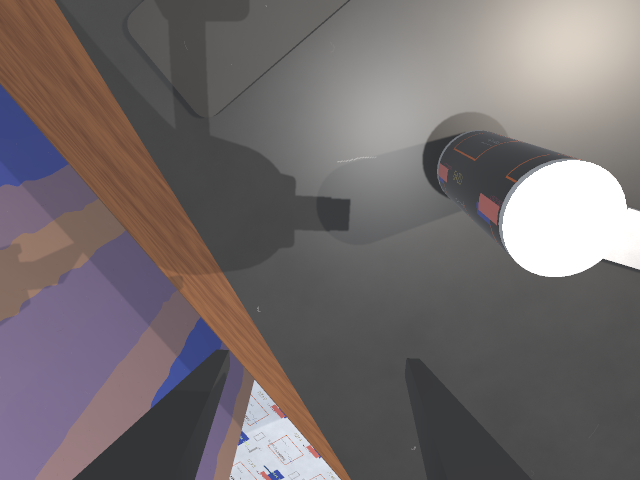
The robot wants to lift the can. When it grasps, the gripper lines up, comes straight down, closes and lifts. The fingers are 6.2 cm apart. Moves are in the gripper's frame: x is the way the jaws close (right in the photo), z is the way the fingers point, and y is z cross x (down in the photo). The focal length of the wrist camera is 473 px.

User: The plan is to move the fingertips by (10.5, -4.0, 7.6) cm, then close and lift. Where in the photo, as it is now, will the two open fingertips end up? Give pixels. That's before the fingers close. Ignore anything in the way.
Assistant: (478, 206) and (609, 211)

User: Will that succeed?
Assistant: Yes.
